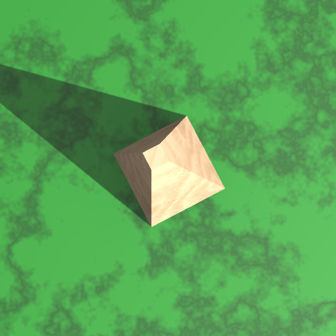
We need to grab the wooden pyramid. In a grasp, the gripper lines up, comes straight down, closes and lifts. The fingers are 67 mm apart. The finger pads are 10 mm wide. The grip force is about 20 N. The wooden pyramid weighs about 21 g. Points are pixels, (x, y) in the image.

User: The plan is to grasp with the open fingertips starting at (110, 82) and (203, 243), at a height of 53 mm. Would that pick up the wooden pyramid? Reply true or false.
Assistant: true
